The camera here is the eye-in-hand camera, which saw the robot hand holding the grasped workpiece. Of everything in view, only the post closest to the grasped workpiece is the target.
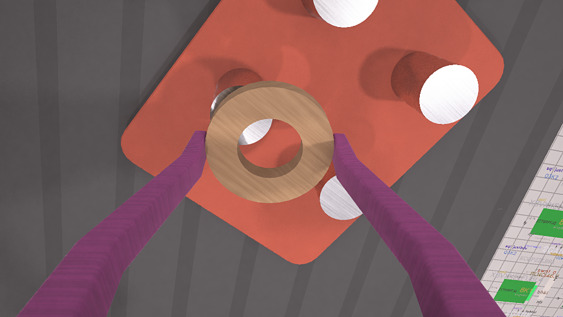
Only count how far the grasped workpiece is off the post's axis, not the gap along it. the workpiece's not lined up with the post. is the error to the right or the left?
to the right

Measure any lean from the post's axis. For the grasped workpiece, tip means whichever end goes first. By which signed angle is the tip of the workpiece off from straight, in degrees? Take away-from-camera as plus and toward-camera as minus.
-3°

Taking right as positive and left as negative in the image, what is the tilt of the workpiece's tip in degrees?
3°

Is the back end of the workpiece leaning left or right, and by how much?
Left, 3°

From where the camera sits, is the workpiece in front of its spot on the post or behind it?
behind

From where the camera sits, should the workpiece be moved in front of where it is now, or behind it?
in front

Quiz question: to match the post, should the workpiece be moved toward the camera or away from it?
Toward it
